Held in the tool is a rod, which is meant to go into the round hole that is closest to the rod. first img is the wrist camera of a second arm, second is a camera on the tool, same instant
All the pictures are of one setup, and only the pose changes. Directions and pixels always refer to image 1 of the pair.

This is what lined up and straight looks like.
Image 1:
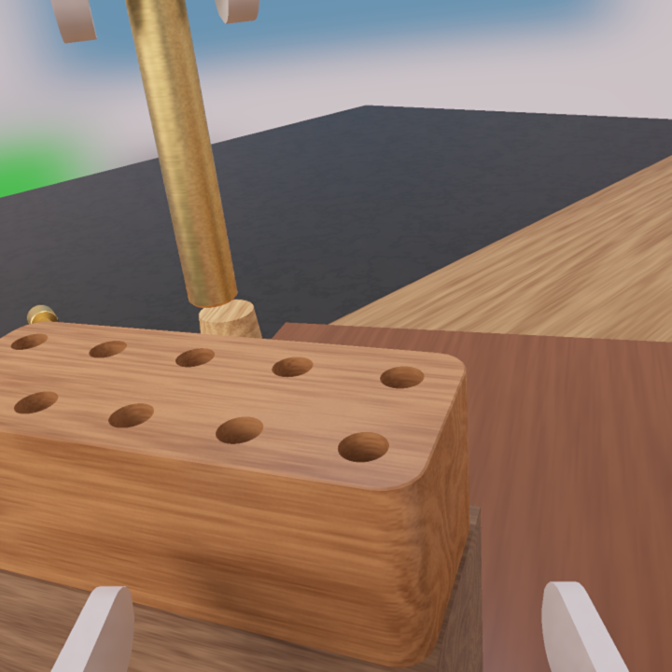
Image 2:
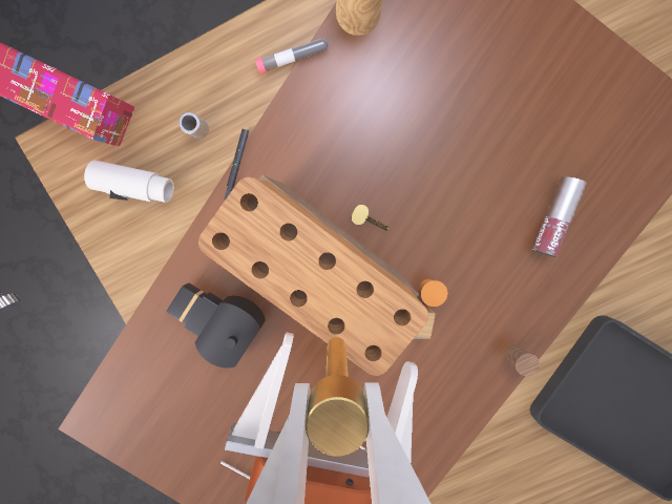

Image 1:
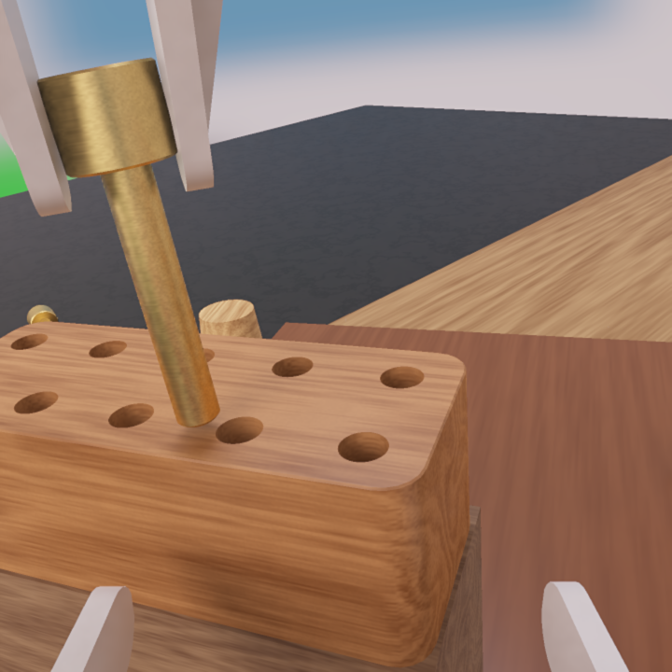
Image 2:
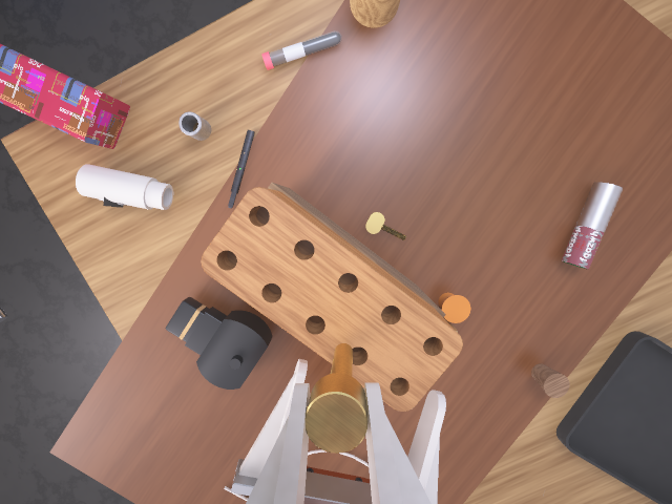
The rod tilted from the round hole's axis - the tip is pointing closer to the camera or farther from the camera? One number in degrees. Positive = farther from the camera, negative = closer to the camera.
-4.1

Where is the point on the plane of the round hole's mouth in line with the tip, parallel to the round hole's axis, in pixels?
(202, 429)
